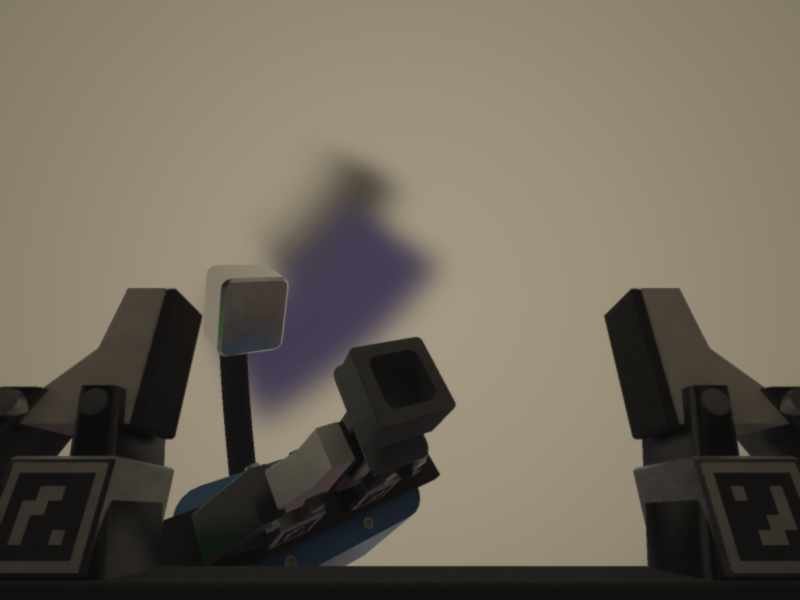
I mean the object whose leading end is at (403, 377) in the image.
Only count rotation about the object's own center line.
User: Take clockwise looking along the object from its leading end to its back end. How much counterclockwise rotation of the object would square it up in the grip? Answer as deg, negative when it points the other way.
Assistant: 4
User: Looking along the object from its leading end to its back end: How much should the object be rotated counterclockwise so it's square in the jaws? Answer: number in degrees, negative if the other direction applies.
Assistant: 4
